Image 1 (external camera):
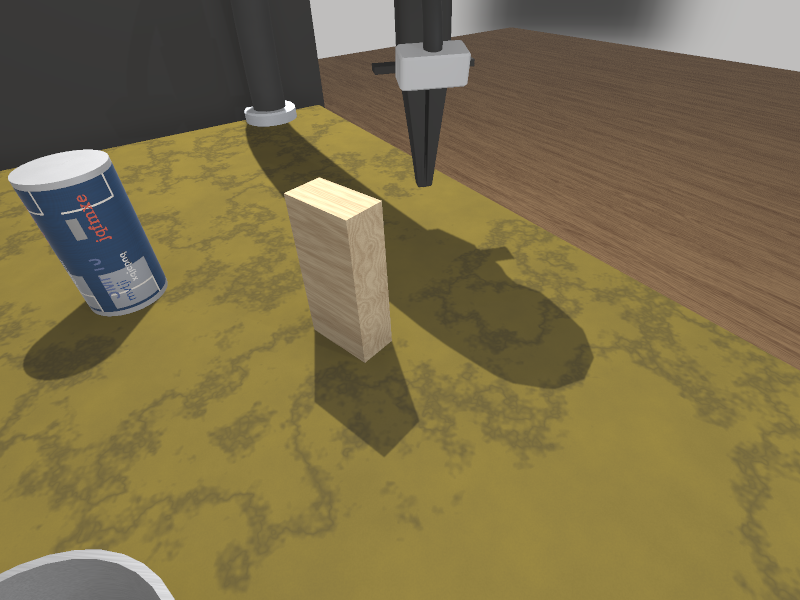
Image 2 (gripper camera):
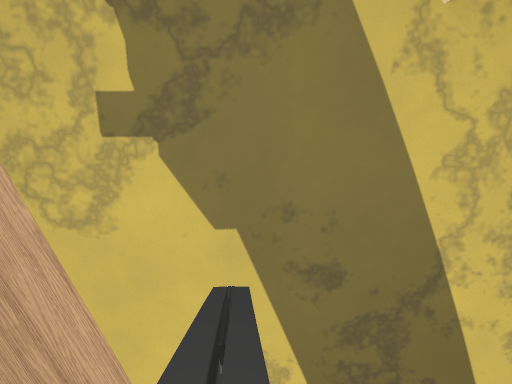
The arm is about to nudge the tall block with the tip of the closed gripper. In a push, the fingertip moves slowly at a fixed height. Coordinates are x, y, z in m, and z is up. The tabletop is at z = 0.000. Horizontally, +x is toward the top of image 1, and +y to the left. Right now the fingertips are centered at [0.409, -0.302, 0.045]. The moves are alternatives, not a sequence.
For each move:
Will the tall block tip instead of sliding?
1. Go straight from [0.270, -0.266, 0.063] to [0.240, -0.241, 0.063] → Yes.
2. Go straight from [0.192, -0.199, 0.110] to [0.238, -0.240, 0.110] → Yes.
